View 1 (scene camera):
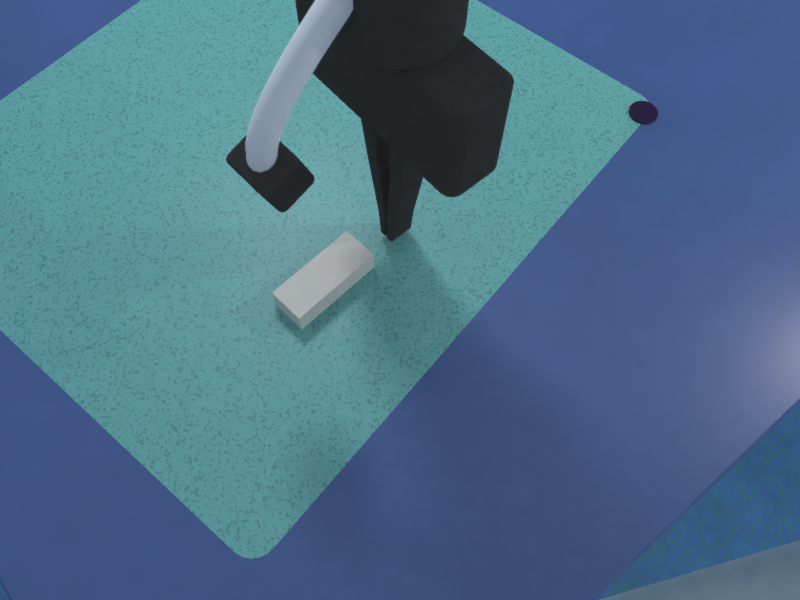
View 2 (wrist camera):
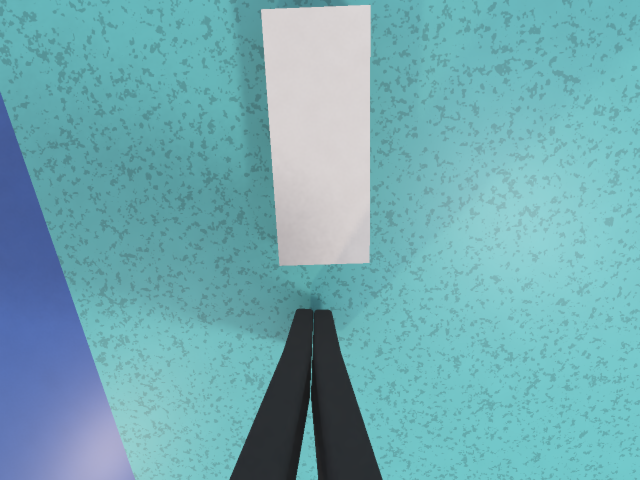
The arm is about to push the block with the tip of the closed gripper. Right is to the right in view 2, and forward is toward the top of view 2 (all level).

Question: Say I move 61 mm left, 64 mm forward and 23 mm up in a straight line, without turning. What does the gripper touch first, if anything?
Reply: Nothing
